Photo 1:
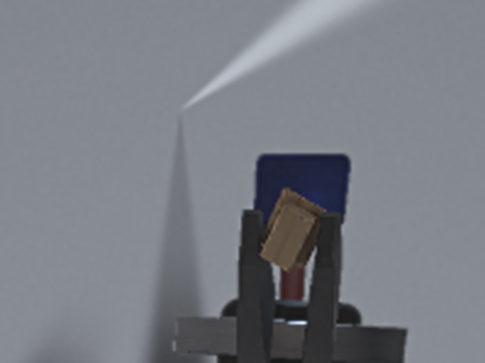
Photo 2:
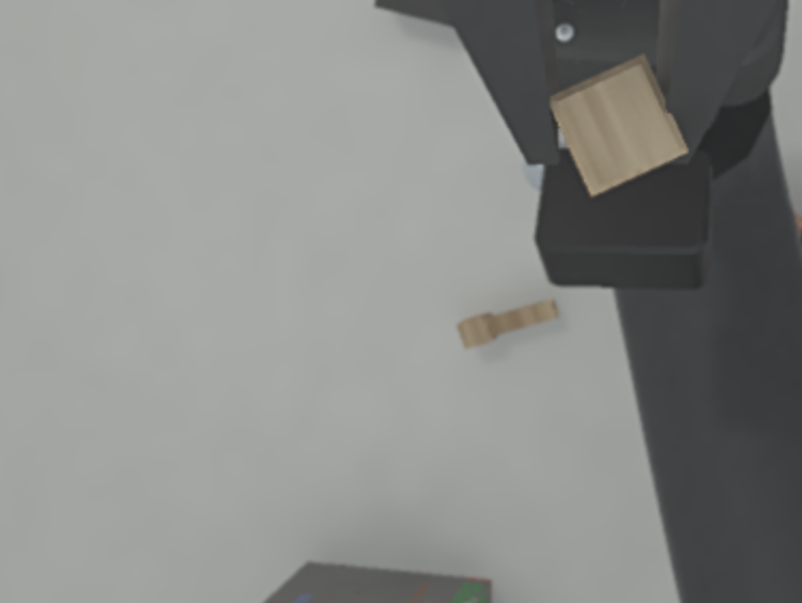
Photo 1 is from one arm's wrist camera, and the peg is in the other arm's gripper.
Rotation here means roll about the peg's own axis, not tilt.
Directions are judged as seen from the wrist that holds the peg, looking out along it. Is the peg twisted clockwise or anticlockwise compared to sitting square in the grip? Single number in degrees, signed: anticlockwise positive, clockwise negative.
24
